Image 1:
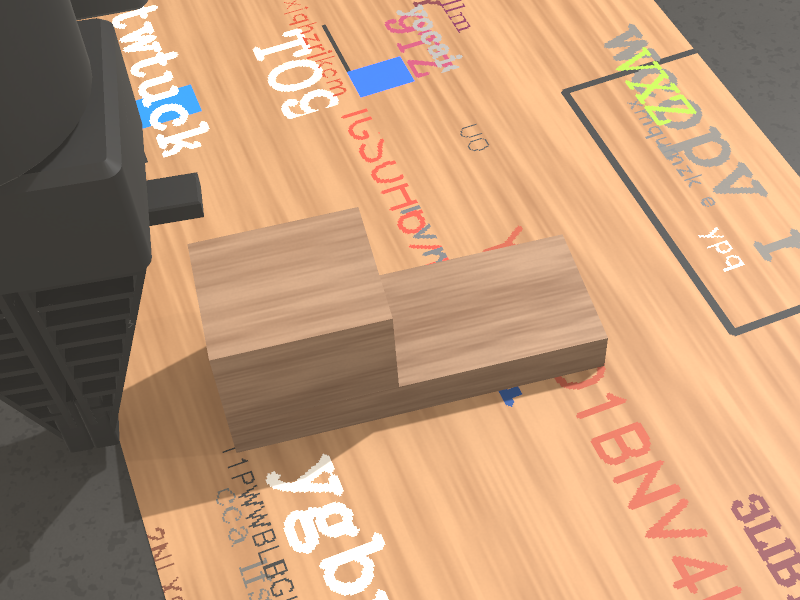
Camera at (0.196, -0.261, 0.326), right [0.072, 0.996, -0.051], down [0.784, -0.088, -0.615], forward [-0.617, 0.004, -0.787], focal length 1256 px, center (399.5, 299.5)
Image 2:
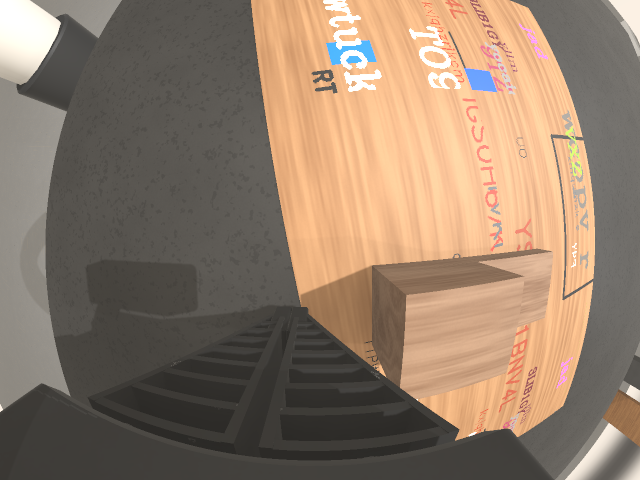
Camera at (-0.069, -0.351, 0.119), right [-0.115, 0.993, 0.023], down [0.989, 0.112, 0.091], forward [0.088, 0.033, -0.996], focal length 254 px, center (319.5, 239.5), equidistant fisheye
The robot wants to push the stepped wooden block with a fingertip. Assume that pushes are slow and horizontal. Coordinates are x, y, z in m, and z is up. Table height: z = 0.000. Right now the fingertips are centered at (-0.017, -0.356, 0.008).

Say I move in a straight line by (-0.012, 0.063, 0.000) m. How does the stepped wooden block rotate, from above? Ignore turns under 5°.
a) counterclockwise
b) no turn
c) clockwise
b
